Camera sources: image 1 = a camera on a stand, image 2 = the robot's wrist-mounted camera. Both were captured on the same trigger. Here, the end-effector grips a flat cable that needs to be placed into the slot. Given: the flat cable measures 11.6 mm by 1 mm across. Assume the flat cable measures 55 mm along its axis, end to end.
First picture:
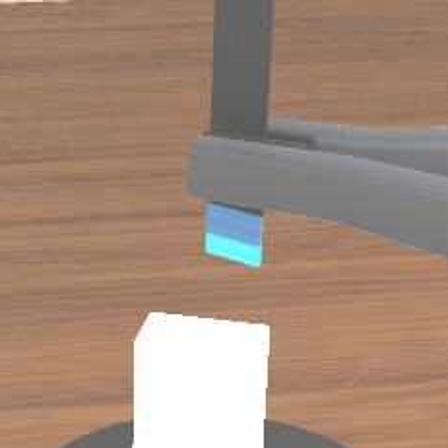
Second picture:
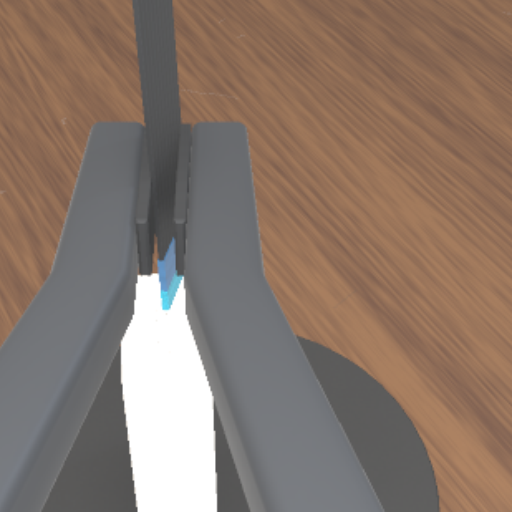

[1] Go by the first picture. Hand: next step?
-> Turn the flat cable 21.3 degrees anticlockwise, as seen from its top. Move the flat cable 5.1 mm to the left and 1.8 mm toward the viewer. Then slide it straight in.

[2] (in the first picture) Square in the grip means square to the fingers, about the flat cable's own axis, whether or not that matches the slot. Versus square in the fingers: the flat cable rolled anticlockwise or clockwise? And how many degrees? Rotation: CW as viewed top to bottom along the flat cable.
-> clockwise, 14.6 degrees
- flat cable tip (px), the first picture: (232, 258)
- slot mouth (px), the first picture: (202, 332)
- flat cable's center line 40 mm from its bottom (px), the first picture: (242, 49)
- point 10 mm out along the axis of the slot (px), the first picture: (204, 285)
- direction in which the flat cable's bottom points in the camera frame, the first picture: [0.00, 0.85, 0.52]
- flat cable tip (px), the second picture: (177, 281)
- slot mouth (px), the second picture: (162, 327)
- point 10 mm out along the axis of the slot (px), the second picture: (159, 283)
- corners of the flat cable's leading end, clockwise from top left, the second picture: (185, 253), (192, 254), (169, 311), (162, 309)
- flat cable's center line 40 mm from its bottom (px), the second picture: (157, 55)
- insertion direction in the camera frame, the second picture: [0.01, 0.77, 0.64]
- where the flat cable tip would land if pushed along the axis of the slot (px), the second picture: (182, 348)
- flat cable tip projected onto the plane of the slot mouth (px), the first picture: (229, 329)
